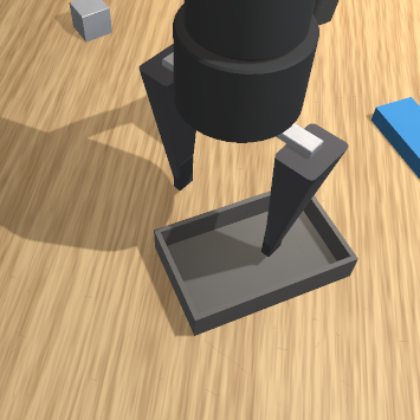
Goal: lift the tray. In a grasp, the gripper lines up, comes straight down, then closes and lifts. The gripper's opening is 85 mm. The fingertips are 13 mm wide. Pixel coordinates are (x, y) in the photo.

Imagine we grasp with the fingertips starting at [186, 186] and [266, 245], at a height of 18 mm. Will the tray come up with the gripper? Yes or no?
Yes
